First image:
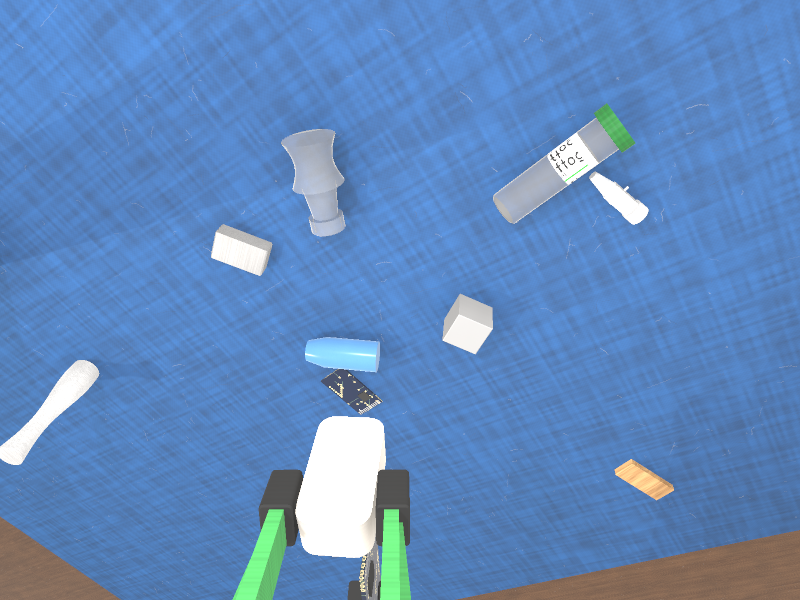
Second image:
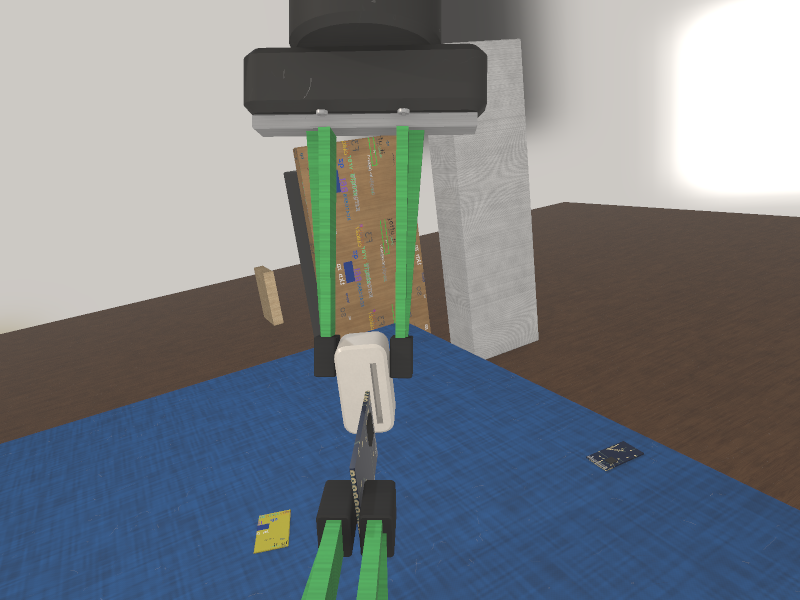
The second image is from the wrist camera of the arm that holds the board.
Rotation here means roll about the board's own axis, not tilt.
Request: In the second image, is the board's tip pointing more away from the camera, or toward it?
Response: Away
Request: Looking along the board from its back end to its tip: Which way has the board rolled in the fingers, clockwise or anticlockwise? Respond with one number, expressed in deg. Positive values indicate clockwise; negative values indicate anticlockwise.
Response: -4
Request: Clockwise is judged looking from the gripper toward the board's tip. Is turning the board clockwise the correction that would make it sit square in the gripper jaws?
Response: Yes
